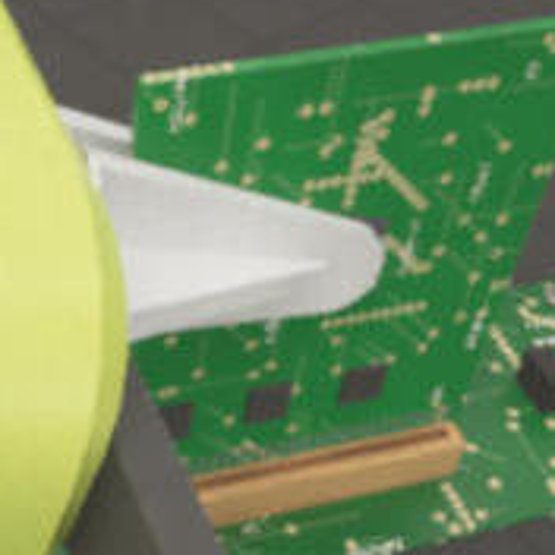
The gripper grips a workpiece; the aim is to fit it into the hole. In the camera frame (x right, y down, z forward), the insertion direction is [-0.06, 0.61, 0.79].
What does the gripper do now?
It's lined up and straight, so push it straight in.
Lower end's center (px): (283, 454)
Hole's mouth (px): (279, 468)
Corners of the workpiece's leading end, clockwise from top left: (105, 487), (446, 414), (451, 422), (109, 496)
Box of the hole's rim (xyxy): [100, 428, 449, 511]
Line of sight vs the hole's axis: 43°
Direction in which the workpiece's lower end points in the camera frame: [-0.05, 0.61, 0.79]
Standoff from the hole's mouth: 3.0 mm
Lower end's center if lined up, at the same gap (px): (283, 454)
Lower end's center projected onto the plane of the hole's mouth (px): (280, 468)
